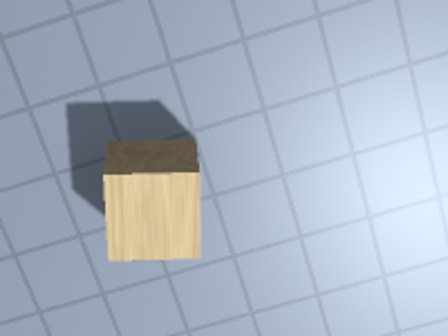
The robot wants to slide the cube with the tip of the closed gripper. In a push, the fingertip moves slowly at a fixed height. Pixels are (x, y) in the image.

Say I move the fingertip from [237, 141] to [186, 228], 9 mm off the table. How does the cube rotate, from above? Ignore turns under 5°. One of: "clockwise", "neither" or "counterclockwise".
clockwise
